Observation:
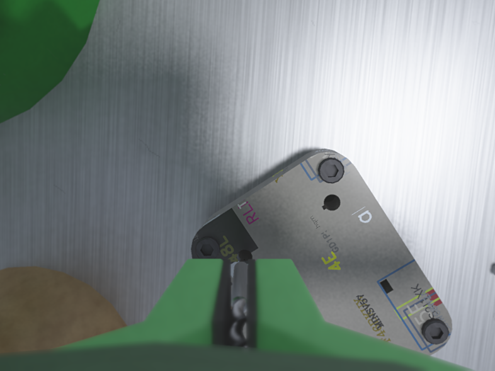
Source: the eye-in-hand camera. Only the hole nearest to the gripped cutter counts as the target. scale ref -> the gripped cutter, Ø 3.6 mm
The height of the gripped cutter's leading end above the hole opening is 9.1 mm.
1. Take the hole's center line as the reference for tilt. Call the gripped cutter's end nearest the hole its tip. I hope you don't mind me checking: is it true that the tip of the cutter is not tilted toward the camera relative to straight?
Yes

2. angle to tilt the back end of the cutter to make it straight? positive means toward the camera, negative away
-2°

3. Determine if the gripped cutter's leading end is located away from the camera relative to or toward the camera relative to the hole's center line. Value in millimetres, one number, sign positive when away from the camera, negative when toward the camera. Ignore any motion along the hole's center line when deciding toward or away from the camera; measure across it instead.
0.1

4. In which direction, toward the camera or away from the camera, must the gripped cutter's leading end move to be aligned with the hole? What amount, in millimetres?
toward, 0.1 mm

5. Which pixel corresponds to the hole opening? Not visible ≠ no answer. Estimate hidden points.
(244,257)

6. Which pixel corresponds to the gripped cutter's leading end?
(241,268)

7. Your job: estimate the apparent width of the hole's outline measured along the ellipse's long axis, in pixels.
15 px

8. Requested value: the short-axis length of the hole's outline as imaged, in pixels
14 px

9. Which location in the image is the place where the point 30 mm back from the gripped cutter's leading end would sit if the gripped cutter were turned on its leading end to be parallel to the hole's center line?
(225,321)

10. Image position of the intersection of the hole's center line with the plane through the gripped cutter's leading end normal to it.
(241,268)

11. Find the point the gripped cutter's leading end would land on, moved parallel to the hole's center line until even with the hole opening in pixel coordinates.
(244,257)

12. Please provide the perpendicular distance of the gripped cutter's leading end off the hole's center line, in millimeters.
0.1 mm
